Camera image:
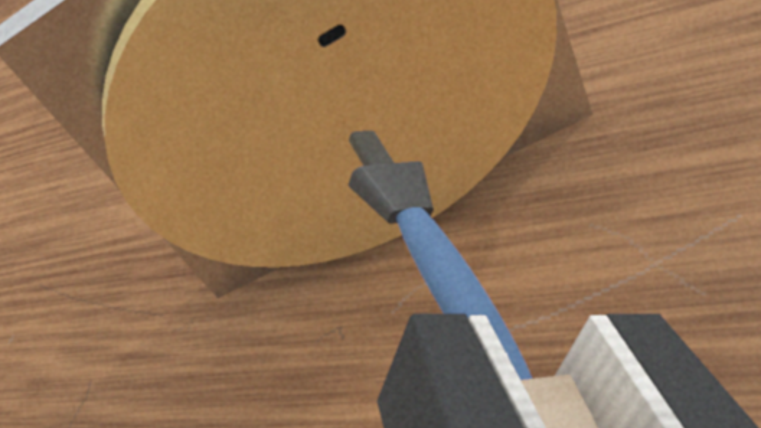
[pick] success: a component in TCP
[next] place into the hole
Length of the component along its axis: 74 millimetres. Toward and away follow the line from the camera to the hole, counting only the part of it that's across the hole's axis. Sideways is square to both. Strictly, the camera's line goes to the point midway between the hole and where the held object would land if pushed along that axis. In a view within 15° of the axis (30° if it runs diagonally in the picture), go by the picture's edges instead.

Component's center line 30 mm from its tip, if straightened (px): (425, 264)

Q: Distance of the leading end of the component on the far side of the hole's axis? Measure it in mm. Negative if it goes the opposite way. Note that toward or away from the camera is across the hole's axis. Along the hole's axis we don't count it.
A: 1.3

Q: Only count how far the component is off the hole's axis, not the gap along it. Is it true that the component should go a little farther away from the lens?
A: No
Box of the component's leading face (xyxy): [347, 129, 374, 142]
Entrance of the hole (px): (331, 35)
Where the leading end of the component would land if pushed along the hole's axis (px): (318, 50)

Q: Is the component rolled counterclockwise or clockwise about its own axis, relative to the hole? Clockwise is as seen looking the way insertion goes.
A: Clockwise

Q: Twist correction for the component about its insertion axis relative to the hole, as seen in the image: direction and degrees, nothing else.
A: counterclockwise 36°
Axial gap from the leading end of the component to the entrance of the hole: 26.5 mm
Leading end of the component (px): (361, 135)
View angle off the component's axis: 46 deg

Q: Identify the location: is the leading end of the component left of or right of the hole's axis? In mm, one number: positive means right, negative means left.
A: -3.2

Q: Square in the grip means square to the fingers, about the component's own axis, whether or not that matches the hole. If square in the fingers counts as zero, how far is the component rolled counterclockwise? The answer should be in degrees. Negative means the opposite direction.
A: 0

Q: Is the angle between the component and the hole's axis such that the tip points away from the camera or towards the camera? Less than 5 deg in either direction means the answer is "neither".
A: neither

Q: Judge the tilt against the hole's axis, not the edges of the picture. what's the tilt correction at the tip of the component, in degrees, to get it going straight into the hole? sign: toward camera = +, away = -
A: -4°
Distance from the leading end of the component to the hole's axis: 3.5 mm
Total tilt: 5 deg
